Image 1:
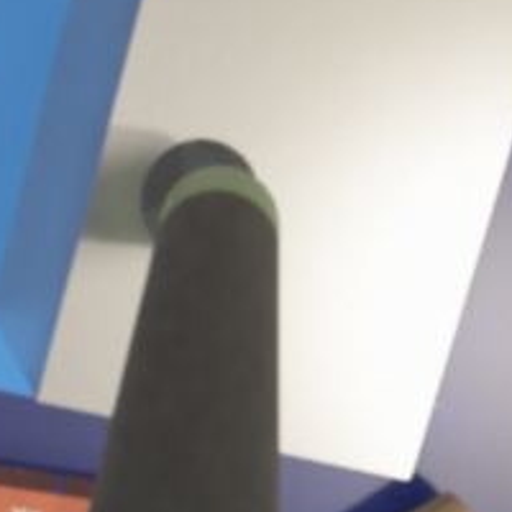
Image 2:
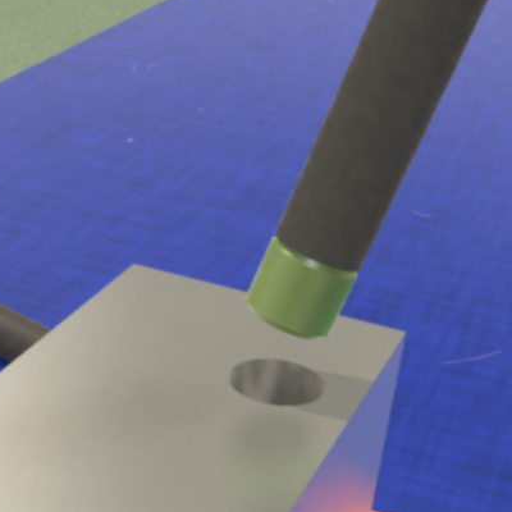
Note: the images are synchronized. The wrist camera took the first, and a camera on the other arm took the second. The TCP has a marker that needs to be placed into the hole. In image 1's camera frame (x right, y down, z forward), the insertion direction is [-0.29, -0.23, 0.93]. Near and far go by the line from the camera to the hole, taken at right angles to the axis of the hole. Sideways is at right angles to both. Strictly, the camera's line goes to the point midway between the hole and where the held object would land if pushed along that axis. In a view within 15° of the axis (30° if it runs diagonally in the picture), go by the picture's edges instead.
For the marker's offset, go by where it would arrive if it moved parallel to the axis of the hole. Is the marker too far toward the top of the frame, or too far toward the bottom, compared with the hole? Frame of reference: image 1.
Too far toward the bottom

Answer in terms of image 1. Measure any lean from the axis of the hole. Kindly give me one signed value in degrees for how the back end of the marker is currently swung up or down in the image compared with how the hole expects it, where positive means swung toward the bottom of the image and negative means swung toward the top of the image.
+15°

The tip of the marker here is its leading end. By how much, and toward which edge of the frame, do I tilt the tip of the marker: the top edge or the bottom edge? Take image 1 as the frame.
15° toward the bottom edge

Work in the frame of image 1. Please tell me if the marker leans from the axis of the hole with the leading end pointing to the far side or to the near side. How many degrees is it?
far side, 10°

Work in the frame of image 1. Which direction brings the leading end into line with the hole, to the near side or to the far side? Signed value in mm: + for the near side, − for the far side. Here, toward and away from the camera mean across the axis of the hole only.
0.6

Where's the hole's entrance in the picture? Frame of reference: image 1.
[201, 200]

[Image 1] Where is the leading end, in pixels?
[220, 221]

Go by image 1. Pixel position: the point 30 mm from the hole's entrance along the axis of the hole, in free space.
[272, 239]

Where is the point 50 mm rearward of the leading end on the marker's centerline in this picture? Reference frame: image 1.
[199, 397]

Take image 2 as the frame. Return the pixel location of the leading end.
[285, 320]

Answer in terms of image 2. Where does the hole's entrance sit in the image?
[276, 381]

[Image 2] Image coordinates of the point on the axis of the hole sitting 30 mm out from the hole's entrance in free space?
[305, 186]

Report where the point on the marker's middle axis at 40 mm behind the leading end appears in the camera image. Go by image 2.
[408, 52]

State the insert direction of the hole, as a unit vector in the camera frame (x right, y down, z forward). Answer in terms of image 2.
[-0.07, 0.86, 0.50]

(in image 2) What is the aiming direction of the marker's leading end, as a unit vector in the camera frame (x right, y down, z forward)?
[-0.36, 0.85, 0.38]

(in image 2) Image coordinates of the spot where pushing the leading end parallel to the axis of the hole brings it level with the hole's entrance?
[277, 378]

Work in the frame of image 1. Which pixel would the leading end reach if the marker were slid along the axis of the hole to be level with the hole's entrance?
[201, 209]

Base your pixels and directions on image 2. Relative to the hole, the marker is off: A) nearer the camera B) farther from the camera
B

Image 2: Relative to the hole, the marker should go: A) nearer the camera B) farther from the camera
A
